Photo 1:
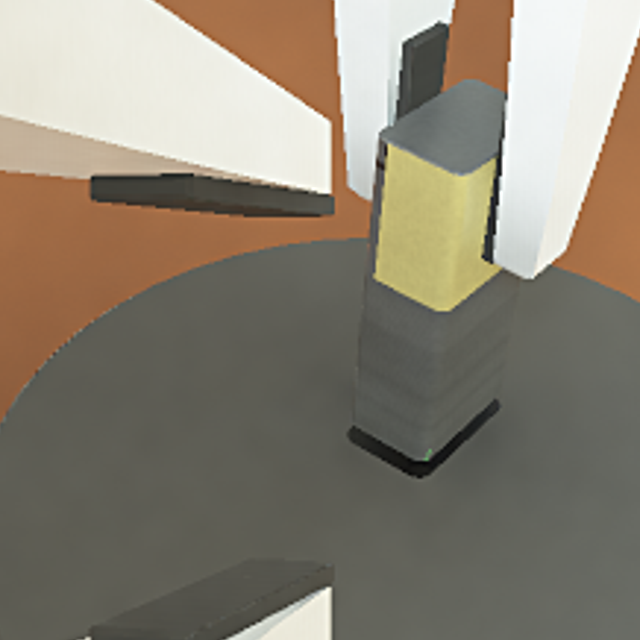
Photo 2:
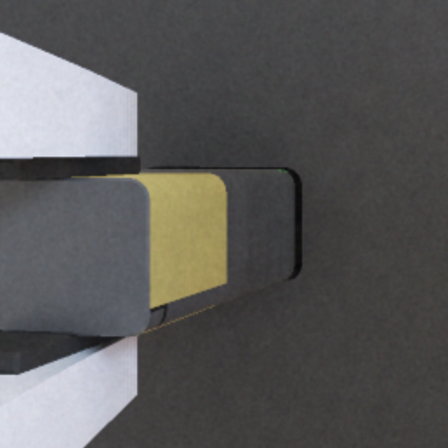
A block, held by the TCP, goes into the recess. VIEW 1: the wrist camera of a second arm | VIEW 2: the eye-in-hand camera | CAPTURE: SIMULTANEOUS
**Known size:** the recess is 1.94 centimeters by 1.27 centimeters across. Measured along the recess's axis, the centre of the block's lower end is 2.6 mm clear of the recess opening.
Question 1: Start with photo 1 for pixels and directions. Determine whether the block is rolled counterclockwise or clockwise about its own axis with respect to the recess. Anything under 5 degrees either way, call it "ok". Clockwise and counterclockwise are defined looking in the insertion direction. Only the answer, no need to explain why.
ok
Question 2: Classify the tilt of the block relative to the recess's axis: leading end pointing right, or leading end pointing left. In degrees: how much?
0 degrees
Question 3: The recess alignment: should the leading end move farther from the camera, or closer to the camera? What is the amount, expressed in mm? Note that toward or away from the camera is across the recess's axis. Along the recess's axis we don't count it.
farther, 0.2 mm
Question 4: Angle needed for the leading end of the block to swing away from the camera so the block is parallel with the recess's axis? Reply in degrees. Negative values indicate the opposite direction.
0
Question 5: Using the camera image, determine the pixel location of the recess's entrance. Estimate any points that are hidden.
x=425, y=419
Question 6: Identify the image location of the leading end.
x=427, y=405
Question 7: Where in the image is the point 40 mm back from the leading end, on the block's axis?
x=463, y=142
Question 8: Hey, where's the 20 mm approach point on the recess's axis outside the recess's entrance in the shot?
x=442, y=299
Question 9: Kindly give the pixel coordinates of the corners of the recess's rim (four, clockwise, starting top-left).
x=340, y=436, x=428, y=362, x=506, y=403, x=421, y=482
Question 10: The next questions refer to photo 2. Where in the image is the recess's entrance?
x=218, y=223
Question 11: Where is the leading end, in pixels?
x=212, y=223
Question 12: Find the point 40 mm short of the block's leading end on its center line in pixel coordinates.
x=50, y=253
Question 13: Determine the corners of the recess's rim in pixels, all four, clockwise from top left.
x=138, y=166, x=302, y=167, x=302, y=282, x=138, y=277
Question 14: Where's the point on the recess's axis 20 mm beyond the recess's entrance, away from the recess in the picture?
x=153, y=235
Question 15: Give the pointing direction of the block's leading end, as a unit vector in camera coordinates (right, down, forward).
[0.23, 0.00, 0.97]
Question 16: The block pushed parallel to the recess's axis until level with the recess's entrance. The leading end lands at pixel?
x=220, y=222
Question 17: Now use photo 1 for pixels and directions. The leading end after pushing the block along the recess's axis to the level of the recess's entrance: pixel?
x=425, y=420
